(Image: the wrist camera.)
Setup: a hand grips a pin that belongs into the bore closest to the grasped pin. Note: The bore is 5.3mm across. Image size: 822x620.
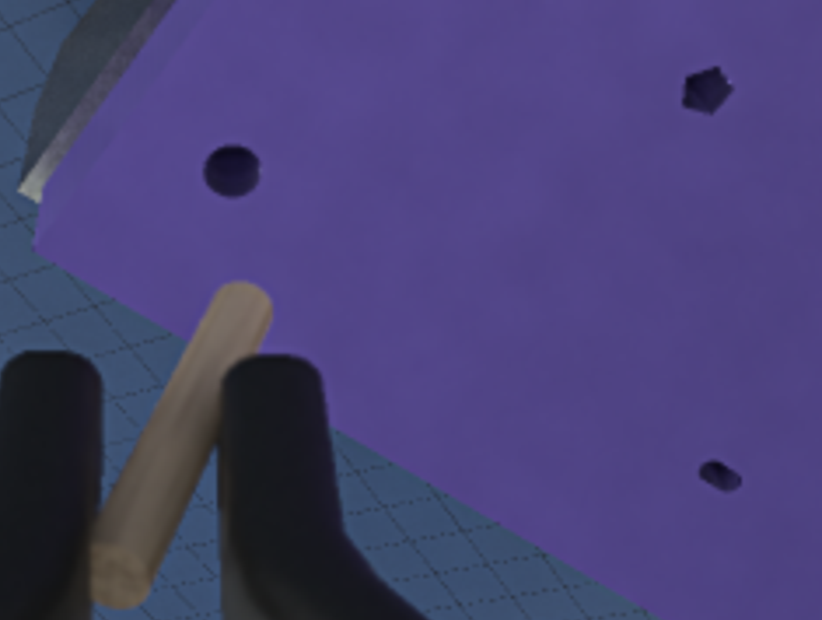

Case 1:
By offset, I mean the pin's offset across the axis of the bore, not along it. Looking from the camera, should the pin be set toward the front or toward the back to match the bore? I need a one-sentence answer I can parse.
It should be set toward the back.
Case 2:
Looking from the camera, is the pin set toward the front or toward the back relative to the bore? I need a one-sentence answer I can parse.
It is set toward the front.
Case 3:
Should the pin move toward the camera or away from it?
away
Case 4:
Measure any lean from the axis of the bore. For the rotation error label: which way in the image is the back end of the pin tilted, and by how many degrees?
Left, 15.9°
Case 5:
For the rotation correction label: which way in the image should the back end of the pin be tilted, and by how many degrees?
Right, 15.9°
